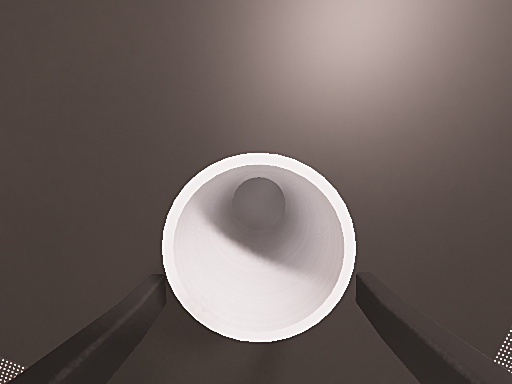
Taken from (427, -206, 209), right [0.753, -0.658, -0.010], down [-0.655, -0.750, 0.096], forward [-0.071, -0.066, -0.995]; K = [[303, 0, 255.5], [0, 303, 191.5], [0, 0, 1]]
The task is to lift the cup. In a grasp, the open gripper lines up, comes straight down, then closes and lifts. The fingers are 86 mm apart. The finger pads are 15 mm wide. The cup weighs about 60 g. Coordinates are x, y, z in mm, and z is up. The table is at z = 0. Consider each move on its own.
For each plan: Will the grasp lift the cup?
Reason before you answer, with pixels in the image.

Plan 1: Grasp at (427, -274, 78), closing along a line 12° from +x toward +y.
Open fingertips: (299, 352) and (420, 202)
Their height above the table: 78 mm
Way in: clear.
Between the pads: nothing. They close 12 mm to the side of it.
Answer: No

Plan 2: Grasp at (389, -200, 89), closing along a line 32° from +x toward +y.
Open fingertips: (149, 312) and (205, 109)
Their height above the table: 89 mm
Way in: clear.
The fingers overlap it by 26 mm from their tips.
They meet a corner or a slope.
That's too steep for friction to hold.
Answer: No

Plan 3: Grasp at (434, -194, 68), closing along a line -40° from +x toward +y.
Open fingertips: (157, 134) and (345, 131)
Their height above the table: 68 mm
Way in: clear.
Between the pads: nothing. They close 3 mm to the side of it.
Answer: No
